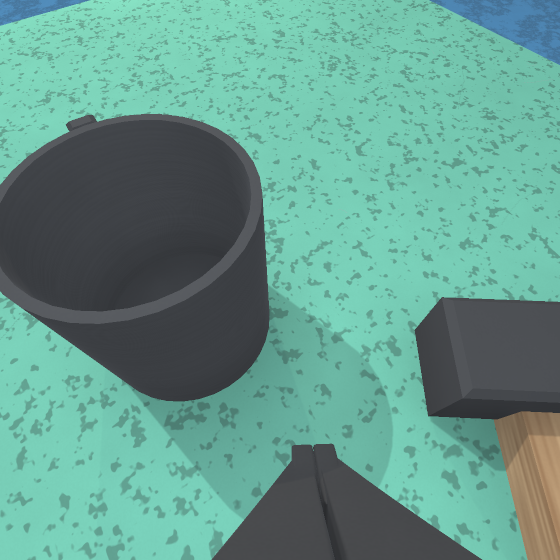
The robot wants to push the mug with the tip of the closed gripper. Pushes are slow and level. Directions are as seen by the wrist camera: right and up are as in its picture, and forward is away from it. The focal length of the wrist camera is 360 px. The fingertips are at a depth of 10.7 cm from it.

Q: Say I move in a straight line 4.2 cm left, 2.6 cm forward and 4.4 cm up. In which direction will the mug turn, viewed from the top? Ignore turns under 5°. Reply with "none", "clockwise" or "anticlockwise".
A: none
